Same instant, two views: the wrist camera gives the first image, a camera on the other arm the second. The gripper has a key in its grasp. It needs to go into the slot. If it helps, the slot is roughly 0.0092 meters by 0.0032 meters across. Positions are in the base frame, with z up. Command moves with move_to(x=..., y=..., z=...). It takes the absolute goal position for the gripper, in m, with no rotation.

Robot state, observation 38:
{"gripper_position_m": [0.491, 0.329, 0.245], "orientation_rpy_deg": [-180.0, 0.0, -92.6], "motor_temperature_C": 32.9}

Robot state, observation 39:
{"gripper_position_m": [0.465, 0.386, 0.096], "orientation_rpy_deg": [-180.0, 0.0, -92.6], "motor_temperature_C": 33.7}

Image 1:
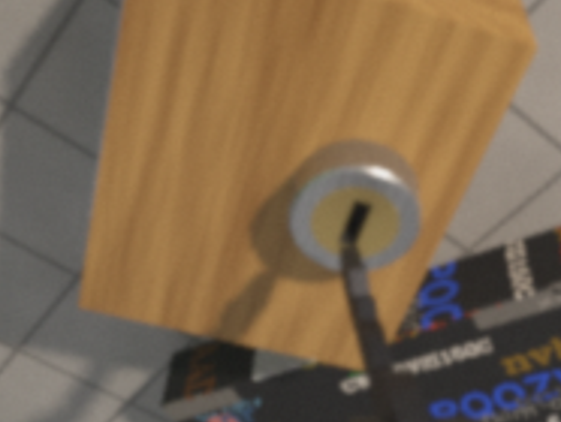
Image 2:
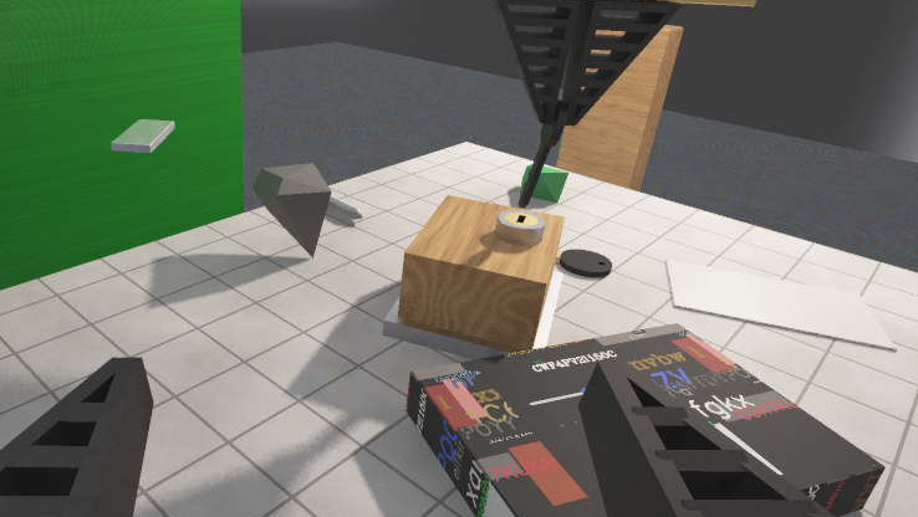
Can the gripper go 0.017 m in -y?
move_to(x=0.465, y=0.369, z=0.096)
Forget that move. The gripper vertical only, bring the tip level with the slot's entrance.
move_to(x=0.465, y=0.386, z=0.090)
